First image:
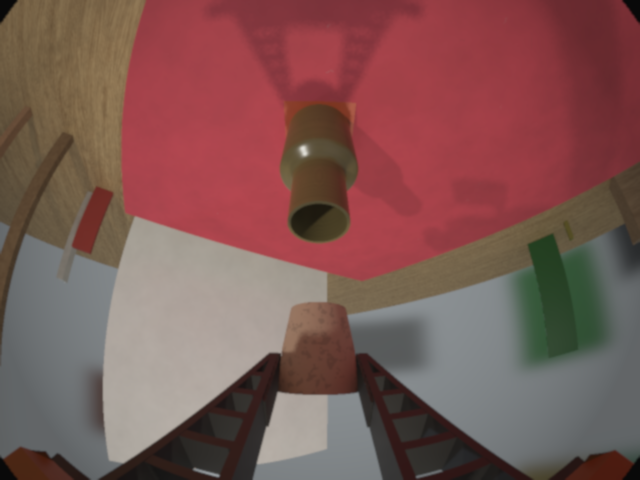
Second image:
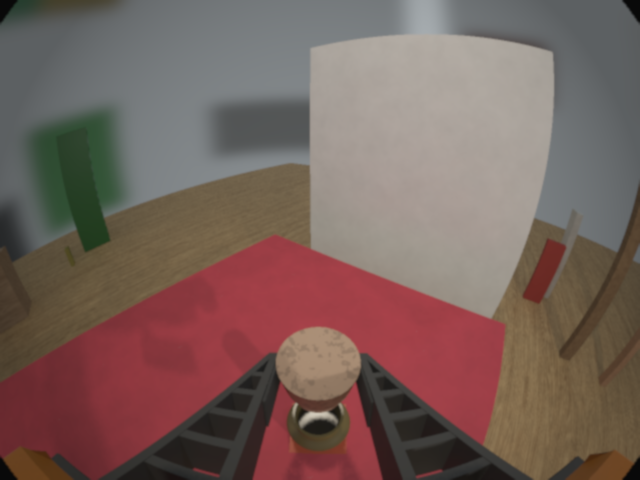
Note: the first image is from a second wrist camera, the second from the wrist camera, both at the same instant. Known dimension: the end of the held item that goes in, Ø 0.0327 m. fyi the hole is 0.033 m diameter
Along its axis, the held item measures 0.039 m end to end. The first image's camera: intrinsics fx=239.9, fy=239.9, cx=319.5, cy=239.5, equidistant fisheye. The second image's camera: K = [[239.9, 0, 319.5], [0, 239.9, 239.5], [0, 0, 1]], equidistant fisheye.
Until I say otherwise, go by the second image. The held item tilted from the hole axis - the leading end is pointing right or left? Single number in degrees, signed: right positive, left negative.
0
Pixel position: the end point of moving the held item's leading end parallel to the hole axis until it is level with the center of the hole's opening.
(318, 407)
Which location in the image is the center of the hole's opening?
(318, 413)
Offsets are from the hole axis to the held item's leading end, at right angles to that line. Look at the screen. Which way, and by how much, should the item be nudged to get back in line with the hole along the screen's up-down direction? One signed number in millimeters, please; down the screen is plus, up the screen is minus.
+5.3 mm
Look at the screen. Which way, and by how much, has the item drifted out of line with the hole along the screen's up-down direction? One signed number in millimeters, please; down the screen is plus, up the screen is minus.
-5.3 mm
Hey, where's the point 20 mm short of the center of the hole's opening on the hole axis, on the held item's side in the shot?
(318, 409)
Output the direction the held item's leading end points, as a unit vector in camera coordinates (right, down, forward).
[-0.01, 0.82, 0.58]
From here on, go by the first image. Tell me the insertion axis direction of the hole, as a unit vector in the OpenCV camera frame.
[0.00, -0.79, 0.61]
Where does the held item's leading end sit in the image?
(318, 310)
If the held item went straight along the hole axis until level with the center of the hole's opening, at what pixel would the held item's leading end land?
(318, 230)
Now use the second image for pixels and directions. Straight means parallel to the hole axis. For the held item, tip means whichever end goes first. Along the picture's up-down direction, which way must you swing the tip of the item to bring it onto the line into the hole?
Upward
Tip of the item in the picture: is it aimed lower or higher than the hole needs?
lower
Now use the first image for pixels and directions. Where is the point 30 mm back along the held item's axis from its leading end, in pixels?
(318, 373)
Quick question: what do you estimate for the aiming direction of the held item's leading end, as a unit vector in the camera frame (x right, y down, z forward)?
[0.00, -0.83, 0.56]
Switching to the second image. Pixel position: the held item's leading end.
(318, 390)
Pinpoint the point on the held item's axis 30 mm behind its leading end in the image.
(318, 369)
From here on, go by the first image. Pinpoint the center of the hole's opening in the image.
(318, 224)
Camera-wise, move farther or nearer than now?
Nearer
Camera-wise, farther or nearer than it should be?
Farther
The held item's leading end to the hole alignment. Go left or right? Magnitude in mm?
Right, 0.2 mm
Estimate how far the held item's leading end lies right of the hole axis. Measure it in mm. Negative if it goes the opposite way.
-0.2
